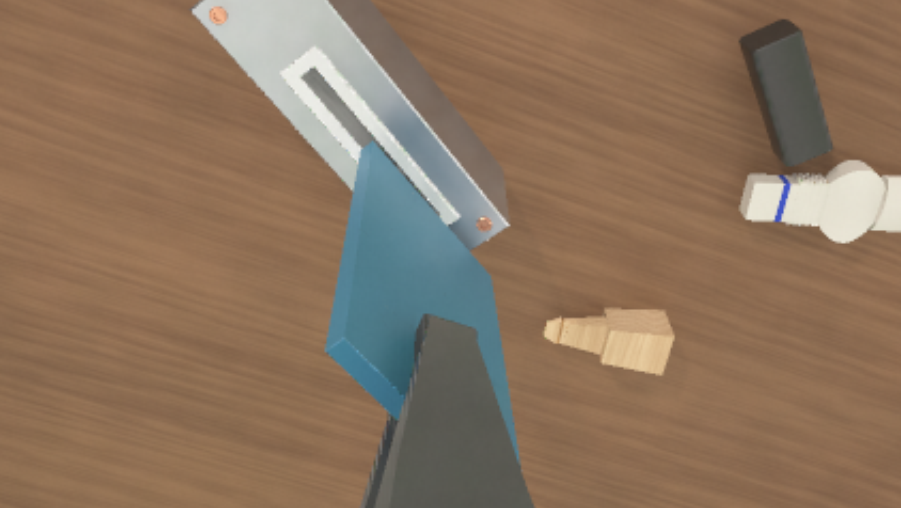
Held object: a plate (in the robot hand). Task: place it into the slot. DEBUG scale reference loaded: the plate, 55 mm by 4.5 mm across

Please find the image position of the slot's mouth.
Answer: x=373, y=150
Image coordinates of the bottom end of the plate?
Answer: x=428, y=215
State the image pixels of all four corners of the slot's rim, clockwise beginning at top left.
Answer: x=300, y=77, x=313, y=67, x=440, y=216, x=427, y=225
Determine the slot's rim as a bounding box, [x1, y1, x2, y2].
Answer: [300, 67, 440, 225]
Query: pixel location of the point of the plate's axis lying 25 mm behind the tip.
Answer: x=429, y=255
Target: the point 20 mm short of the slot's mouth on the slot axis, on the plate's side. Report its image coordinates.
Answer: x=367, y=180
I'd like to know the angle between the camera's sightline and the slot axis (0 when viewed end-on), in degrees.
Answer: 24
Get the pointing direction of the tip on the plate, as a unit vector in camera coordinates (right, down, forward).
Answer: [-0.03, -0.47, 0.88]
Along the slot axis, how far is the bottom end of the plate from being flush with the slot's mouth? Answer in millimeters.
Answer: 1 mm
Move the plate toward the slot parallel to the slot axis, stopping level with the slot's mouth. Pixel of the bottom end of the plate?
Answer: x=428, y=214
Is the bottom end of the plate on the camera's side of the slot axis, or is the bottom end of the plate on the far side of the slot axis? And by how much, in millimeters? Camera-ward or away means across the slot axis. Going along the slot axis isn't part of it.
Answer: 18 mm to the far side
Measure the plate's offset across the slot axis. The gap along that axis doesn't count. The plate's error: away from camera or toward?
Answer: Away from the camera.
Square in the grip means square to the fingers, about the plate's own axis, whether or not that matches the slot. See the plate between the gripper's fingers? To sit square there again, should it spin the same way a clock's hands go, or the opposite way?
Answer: It should spin the opposite way to a clock's hands, by 32°.
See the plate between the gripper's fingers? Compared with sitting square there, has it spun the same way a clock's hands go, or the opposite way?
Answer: It has spun the same way as a clock's hands, by 32°.
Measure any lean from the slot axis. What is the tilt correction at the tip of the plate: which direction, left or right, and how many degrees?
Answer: Right, 2°
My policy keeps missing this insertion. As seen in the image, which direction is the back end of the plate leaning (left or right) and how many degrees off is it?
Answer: Right, 2 degrees
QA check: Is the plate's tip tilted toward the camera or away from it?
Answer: The tip is tilted 3° away from the camera.
